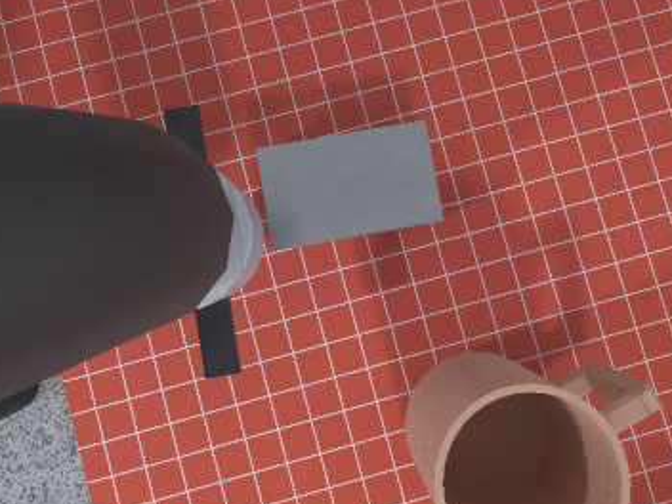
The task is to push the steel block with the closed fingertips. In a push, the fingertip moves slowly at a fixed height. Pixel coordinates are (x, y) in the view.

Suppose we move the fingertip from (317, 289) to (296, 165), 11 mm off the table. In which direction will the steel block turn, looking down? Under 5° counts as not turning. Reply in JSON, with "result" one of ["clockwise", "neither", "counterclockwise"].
{"result": "clockwise"}
